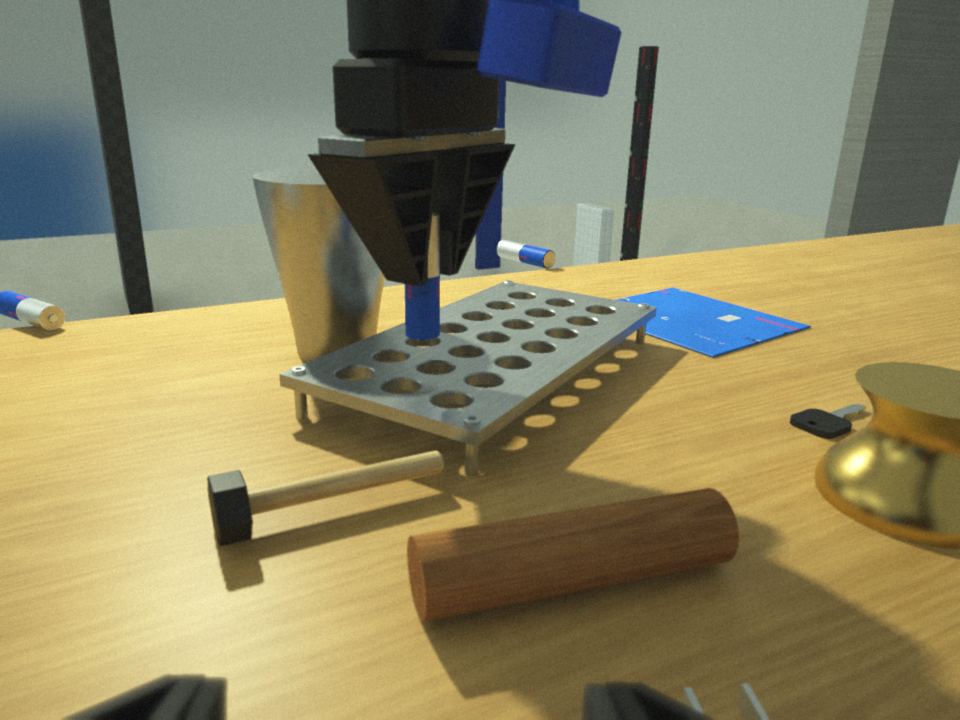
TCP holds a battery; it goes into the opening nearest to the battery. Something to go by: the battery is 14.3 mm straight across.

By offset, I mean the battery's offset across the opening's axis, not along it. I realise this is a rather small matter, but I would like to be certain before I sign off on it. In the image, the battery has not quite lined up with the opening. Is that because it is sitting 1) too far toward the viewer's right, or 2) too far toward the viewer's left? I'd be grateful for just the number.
2
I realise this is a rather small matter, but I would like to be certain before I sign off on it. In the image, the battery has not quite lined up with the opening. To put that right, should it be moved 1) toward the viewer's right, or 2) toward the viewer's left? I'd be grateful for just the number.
1
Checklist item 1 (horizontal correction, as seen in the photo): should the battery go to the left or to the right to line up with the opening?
Right
